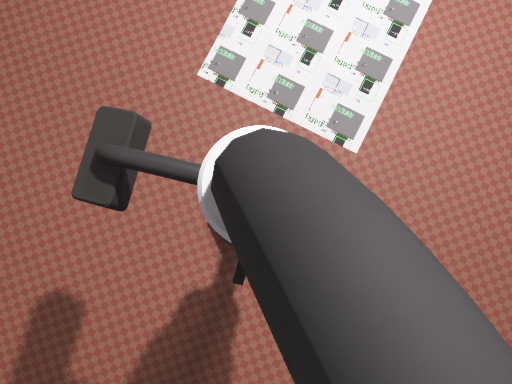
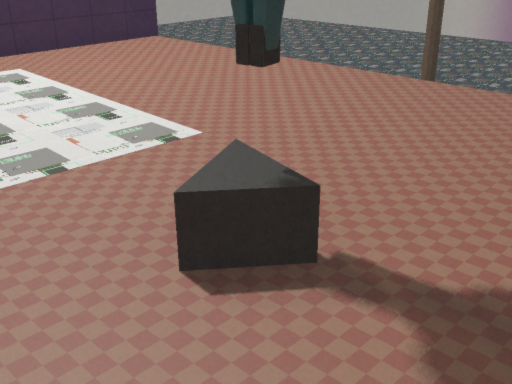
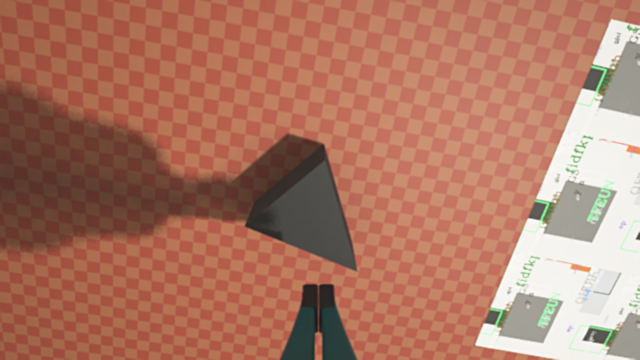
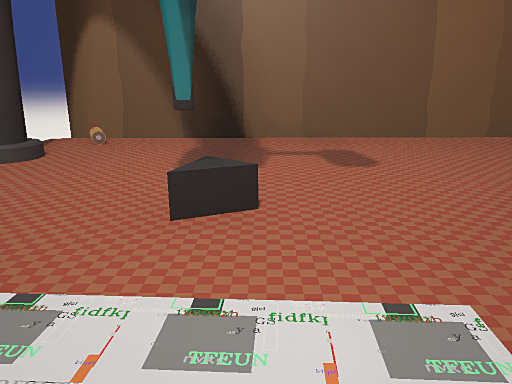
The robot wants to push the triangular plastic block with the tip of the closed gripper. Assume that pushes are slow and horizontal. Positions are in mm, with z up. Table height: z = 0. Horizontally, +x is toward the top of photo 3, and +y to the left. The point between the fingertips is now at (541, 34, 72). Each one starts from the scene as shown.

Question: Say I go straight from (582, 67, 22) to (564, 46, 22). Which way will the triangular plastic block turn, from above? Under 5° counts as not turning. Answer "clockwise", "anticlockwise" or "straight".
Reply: straight

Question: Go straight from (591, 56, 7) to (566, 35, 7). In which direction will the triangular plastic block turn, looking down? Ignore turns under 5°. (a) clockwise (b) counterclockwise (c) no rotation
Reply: a

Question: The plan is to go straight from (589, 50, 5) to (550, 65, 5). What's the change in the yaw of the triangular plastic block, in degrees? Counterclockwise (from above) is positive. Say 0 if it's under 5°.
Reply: 22

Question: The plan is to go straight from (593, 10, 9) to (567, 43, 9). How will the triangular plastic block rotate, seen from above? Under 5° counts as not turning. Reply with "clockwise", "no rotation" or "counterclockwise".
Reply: counterclockwise

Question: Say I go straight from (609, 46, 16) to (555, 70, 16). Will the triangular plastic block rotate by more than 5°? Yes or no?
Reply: Yes

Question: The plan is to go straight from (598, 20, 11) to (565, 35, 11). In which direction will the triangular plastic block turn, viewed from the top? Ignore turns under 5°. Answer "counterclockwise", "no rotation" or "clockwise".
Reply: counterclockwise

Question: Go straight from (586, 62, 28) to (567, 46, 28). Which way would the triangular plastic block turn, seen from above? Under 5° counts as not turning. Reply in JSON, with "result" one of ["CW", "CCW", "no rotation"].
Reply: {"result": "no rotation"}

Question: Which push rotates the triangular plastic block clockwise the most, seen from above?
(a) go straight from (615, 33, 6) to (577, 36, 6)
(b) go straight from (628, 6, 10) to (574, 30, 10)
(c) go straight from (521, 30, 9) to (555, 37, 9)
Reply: (a)
